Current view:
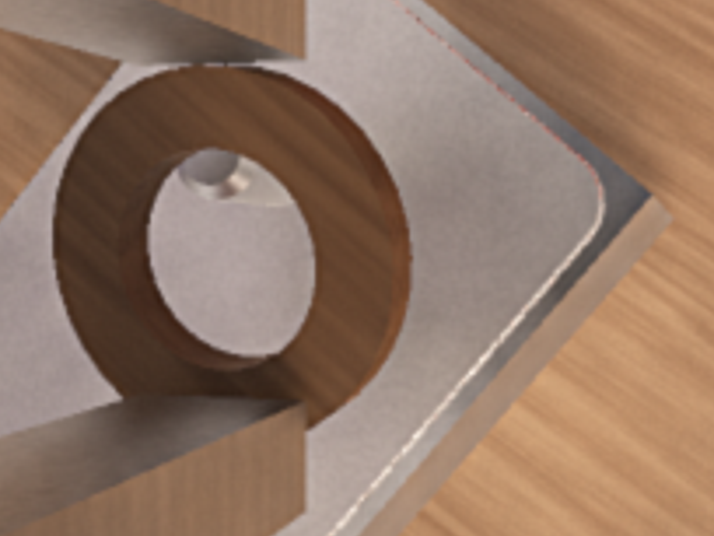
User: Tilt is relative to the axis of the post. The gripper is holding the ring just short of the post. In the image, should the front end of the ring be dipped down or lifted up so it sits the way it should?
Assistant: down
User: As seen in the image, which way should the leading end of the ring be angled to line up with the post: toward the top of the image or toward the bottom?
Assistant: bottom
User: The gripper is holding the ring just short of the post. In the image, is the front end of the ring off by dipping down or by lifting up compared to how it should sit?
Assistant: up
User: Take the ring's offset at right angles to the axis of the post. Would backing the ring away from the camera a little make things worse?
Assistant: No
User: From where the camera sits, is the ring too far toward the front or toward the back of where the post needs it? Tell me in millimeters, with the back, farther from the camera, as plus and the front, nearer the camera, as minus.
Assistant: -10 mm
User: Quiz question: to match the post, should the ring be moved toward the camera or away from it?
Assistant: Away from it
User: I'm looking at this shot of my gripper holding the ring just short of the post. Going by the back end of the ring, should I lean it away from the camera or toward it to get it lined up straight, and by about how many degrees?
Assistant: Toward the camera, 5.0°
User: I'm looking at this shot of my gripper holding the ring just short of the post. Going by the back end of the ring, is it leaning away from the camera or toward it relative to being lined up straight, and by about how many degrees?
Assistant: Away from the camera, 5.0°
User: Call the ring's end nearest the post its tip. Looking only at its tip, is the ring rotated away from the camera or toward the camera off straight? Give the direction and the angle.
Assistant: Toward the camera, 5.0°
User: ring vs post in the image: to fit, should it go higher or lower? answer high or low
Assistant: high
